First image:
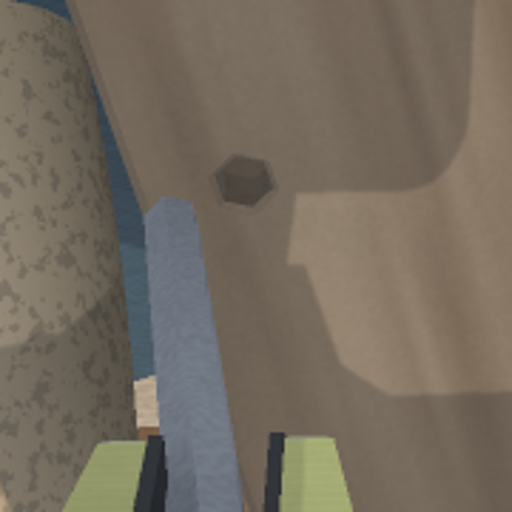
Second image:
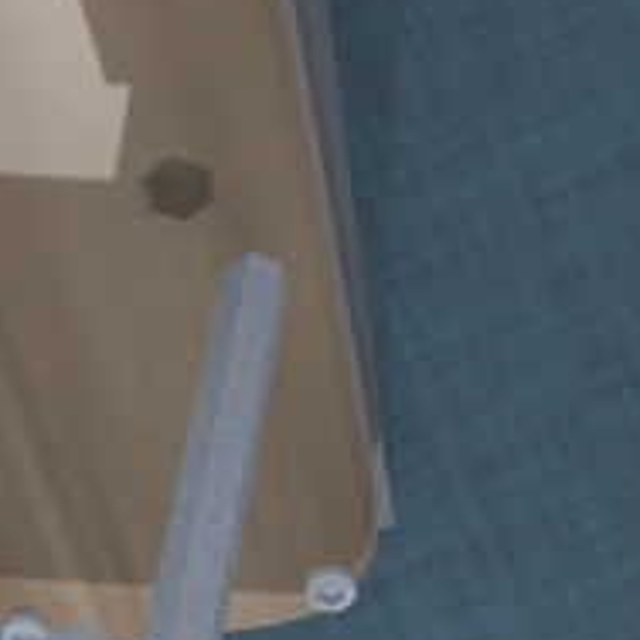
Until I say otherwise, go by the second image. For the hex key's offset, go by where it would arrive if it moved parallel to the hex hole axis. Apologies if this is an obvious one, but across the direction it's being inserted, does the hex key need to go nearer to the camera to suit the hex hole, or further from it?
nearer
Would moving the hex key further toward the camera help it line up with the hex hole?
Yes
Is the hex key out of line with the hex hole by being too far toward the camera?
No
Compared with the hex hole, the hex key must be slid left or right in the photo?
Left
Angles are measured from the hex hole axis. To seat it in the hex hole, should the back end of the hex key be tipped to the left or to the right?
right
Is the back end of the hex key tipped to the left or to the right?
left
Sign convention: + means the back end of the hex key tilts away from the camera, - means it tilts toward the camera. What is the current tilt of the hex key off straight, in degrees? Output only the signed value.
+6.0
